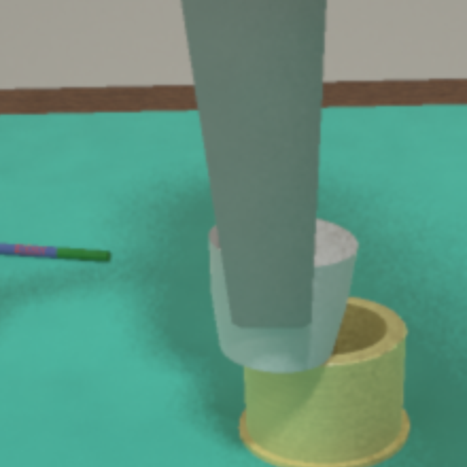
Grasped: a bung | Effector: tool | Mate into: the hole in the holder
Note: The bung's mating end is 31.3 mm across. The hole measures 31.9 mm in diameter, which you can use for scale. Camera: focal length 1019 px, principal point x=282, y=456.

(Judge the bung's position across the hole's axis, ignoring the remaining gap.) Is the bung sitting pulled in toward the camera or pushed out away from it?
Pulled in toward the camera, 16 mm.

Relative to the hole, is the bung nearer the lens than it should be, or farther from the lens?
Nearer

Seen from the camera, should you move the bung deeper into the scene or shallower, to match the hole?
Deeper

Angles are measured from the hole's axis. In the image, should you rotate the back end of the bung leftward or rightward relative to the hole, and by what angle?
Leftward, 5°

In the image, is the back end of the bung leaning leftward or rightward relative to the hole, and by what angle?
Rightward, 5°

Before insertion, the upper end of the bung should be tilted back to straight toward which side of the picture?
Left

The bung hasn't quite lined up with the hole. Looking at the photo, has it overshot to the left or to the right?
It has overshot to the left.

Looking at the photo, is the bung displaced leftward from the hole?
Yes

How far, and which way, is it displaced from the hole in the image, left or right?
12 mm left
